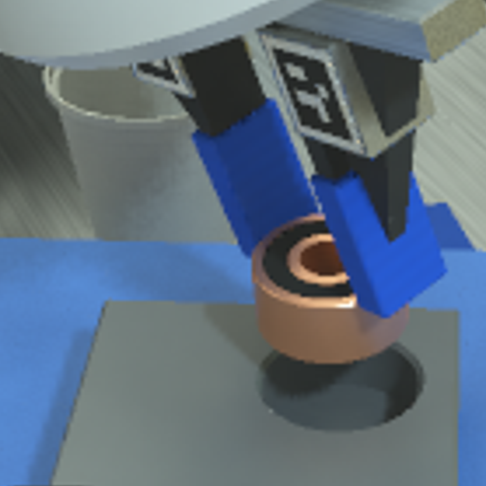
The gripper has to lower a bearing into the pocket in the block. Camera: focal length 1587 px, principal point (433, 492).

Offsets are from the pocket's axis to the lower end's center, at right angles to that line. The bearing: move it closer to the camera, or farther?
Closer

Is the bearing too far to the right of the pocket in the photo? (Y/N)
N

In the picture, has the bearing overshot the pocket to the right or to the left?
It has overshot to the left.

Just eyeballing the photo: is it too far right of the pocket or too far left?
It's too far left.

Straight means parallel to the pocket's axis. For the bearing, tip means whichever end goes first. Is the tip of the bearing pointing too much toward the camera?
No

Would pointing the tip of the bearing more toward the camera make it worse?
No
